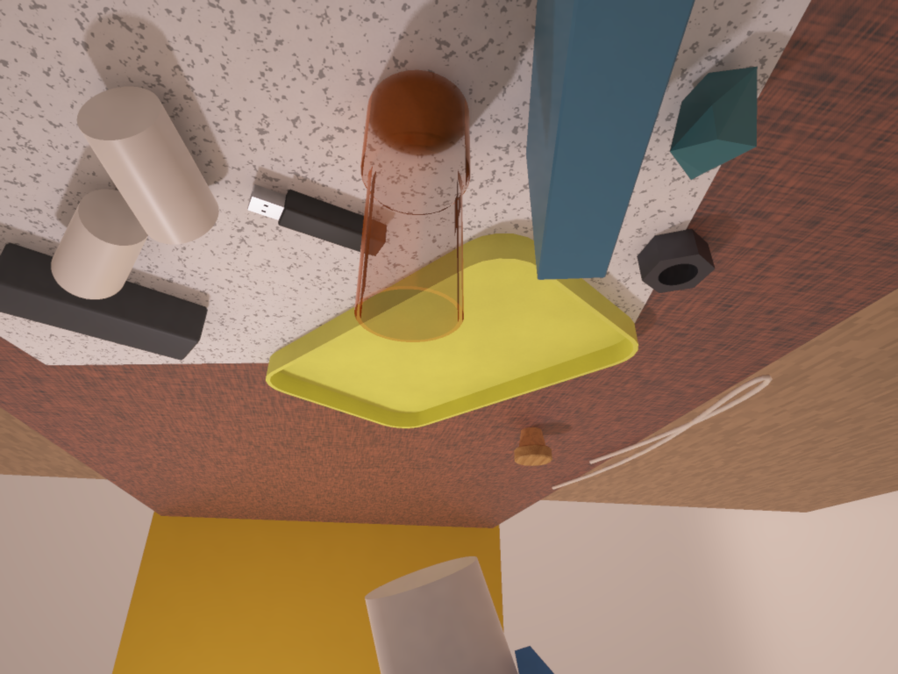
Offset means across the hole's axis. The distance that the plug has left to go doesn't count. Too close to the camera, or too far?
Too close.

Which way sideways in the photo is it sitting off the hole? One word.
right

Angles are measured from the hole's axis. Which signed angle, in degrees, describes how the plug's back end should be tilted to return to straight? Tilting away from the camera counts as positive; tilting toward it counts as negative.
-11°

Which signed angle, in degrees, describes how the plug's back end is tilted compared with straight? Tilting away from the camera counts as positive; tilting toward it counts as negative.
+11°

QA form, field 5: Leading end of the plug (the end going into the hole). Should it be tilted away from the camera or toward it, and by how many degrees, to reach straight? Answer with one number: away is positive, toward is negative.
11°

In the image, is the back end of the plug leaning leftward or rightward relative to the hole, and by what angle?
Rightward, 19°

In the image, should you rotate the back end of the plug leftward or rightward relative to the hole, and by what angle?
Leftward, 19°
